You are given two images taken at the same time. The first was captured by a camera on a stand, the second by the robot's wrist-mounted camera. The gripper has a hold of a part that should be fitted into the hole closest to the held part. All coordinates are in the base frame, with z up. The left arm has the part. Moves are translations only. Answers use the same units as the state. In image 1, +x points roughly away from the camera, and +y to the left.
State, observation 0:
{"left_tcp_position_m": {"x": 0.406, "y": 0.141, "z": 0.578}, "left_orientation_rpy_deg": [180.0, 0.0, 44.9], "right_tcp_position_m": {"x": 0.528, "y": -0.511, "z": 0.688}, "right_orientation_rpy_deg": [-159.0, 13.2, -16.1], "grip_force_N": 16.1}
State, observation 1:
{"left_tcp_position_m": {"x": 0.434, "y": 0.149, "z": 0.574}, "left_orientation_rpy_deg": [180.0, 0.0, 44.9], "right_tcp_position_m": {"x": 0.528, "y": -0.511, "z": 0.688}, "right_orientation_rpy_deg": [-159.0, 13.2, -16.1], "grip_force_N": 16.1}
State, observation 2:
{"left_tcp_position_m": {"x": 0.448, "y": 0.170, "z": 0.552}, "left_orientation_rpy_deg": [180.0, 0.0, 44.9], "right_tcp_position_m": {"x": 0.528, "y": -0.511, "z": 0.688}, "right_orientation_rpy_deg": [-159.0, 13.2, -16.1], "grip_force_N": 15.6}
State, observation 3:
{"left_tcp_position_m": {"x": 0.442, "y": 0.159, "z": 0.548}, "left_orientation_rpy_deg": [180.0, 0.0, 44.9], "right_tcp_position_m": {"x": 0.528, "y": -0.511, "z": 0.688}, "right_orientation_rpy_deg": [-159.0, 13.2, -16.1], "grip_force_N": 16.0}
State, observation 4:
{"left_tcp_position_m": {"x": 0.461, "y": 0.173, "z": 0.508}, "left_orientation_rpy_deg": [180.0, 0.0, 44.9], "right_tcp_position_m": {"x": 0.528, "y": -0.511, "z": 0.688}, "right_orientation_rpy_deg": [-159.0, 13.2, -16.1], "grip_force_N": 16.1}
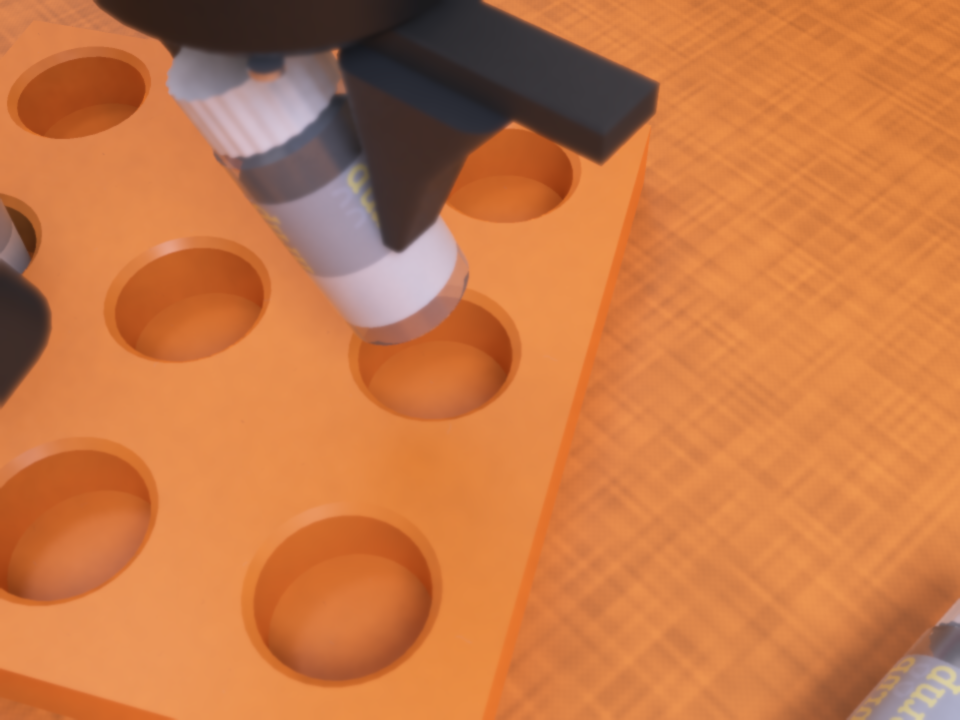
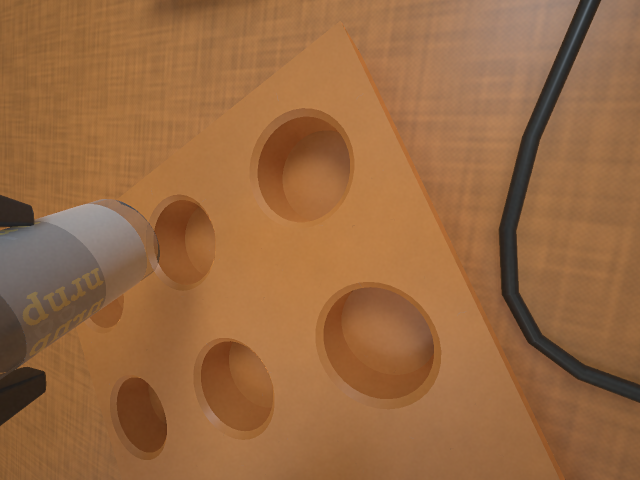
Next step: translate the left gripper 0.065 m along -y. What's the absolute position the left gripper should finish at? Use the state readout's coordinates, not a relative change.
{"x": 0.461, "y": 0.108, "z": 0.508}
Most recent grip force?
16.1 N
